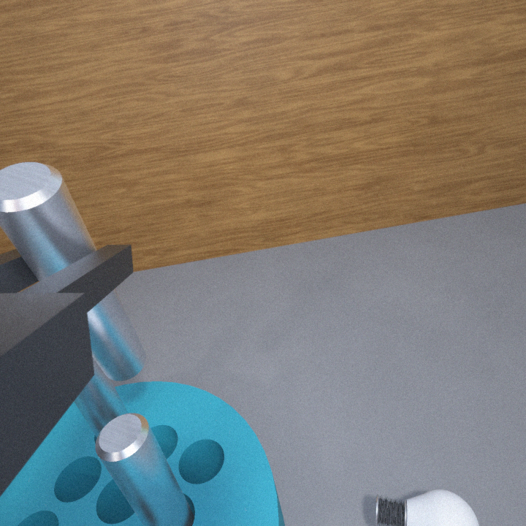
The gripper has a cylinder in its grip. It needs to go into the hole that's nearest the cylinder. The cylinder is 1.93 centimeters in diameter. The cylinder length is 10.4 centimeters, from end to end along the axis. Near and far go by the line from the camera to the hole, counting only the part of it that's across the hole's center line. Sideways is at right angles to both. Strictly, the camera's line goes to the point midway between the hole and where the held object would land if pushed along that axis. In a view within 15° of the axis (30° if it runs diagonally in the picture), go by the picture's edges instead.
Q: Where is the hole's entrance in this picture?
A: (156, 444)
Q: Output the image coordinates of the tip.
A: (125, 362)
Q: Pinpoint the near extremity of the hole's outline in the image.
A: (164, 461)
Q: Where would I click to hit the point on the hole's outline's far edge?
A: (148, 429)
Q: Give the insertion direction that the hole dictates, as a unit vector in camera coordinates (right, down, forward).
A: [0.15, 0.83, 0.54]
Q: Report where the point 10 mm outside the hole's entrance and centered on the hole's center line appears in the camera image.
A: (150, 433)
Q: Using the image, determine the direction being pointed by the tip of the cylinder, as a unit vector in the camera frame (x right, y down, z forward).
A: [-0.01, 0.64, 0.77]
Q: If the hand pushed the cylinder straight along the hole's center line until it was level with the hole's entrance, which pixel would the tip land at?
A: (162, 438)
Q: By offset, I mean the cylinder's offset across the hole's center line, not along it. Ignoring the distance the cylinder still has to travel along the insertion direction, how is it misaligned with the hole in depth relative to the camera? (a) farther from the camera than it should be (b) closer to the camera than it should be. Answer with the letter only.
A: a
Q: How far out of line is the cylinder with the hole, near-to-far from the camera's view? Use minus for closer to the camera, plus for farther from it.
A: +1.0 mm
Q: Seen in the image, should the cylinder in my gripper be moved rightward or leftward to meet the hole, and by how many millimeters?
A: Leftward, 3.9 mm
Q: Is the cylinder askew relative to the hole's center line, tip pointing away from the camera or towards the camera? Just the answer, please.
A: away
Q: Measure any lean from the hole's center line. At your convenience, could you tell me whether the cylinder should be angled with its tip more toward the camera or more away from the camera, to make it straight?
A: Toward
